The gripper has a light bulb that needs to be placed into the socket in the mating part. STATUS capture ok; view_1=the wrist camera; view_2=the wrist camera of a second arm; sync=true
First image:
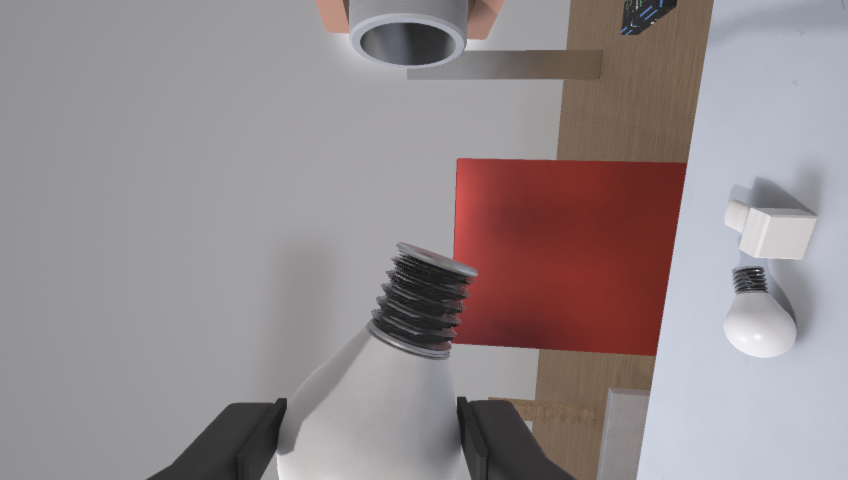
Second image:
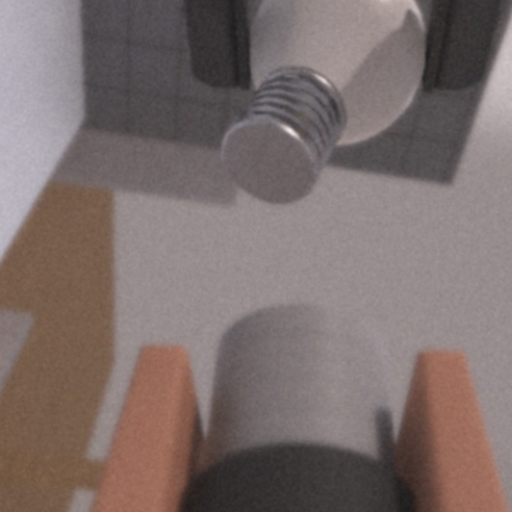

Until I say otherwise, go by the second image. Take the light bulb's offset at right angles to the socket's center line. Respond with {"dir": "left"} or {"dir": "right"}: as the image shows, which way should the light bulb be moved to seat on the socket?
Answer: {"dir": "right"}
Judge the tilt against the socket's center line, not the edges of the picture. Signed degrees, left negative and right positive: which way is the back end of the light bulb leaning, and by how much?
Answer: +19°
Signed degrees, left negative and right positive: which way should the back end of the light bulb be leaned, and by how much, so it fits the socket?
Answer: -19°
